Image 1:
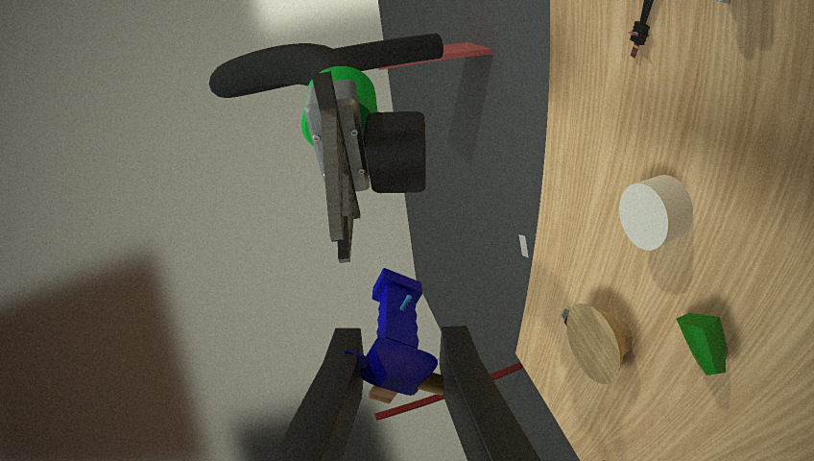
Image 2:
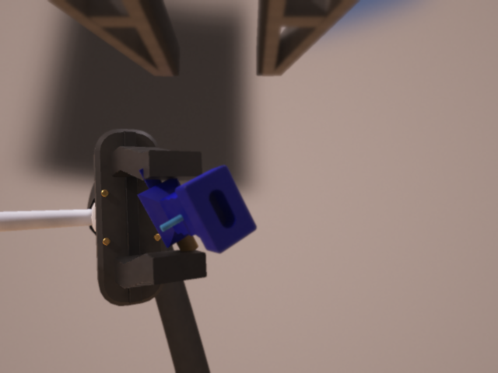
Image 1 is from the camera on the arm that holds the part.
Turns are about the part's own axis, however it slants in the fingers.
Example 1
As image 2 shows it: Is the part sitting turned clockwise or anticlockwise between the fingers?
anticlockwise
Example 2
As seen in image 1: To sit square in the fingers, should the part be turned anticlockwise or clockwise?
anticlockwise
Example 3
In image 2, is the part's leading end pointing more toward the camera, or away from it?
toward
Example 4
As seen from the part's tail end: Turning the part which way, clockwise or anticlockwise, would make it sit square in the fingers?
anticlockwise
